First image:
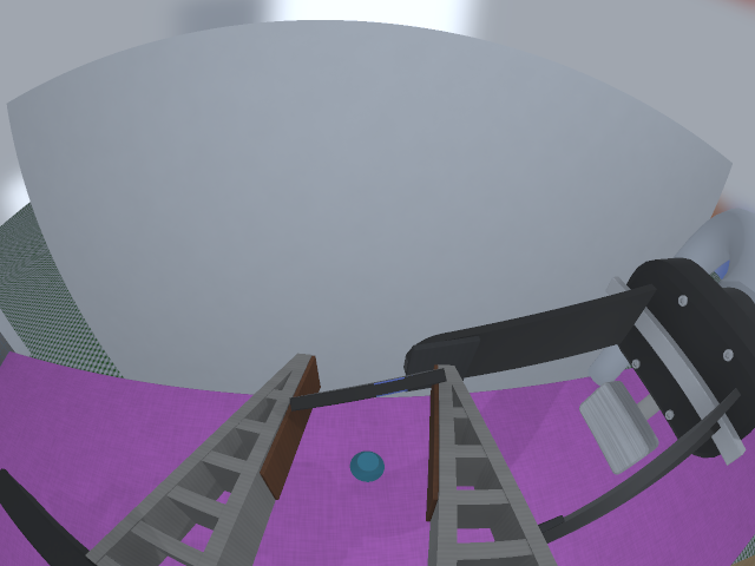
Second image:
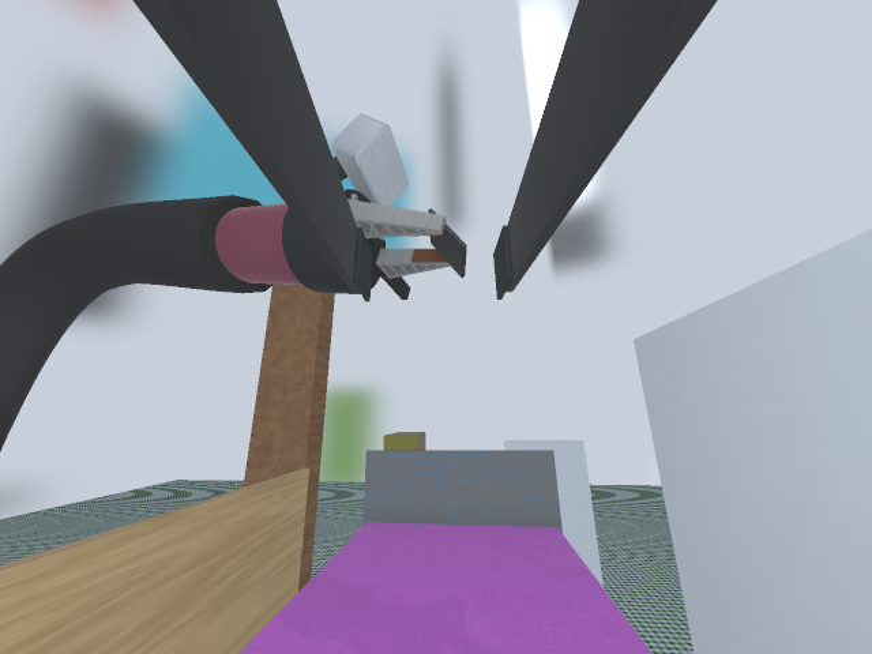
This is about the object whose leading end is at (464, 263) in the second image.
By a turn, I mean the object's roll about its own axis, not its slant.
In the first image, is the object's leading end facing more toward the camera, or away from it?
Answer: away

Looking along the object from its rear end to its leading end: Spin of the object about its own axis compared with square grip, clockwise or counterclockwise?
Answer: counterclockwise

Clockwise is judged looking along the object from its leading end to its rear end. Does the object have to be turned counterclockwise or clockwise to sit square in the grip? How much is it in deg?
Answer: 16 deg counterclockwise

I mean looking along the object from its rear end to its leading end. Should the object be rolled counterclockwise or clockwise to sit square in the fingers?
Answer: clockwise
